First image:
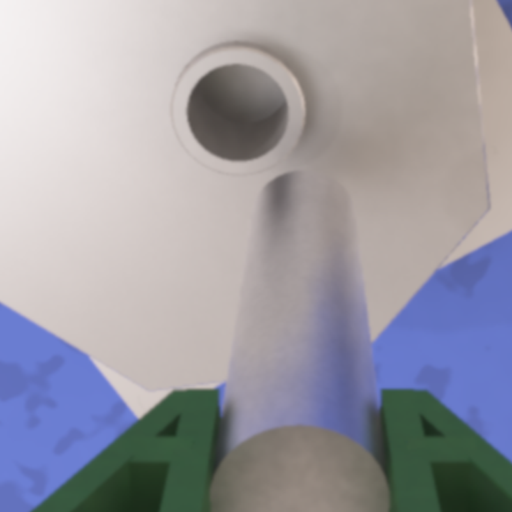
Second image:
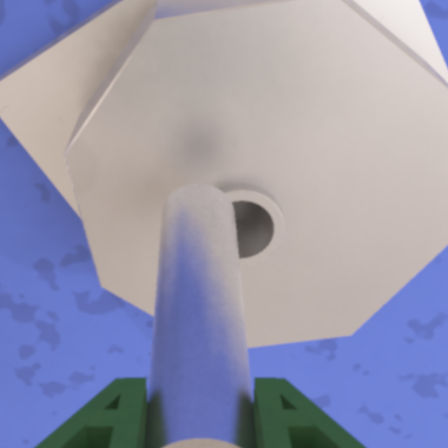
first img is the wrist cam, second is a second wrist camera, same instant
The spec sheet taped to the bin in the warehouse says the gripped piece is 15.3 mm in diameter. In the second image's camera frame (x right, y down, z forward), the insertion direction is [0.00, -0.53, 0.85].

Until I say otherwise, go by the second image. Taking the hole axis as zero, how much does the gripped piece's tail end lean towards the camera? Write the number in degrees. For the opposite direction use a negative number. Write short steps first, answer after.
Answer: Tip at [198, 215]
50 mm back along its center line: [199, 387]
If it were straight, that would be at [197, 377]
The difference has a component of 10.7 px farther from the camera
At about 5.07 px/mm, that's 10.7 / 5.07 = 2.1 mm
Its tail end leans asin(2.1 / 50) = 2° that way, so its tip points closer to the camera
Answer: -2
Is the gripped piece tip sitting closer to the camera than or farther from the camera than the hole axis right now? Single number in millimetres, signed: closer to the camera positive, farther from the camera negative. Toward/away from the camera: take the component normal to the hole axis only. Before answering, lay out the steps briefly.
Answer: The second image: tip at [198, 215], hole at [241, 230]
The first image: tip at [303, 220], hole at [237, 113]
Let g be the gap along the axis, d the offset away from the second image's camera, and s the offset to the right in the second image
s ≈ -9.3 mm
In the second image it looks -4.0 mm out along the axis: 0.5 g + 0.87 d + 0.05 s = -4.0
In the first image it looks 13.3 mm out along the axis: 0.31 g - 0.92 d + 0.25 s = 13.3
Solving: g = 14.2 mm, d = -12.2 mm
Answer: 12.2
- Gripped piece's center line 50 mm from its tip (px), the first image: [300, 401]
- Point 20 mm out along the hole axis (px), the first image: [229, 158]
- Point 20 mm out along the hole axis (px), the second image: [245, 277]
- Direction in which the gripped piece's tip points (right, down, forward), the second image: [-0.01, -0.57, 0.82]
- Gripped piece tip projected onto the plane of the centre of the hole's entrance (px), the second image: [198, 185]
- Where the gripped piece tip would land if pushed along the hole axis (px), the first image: [303, 184]
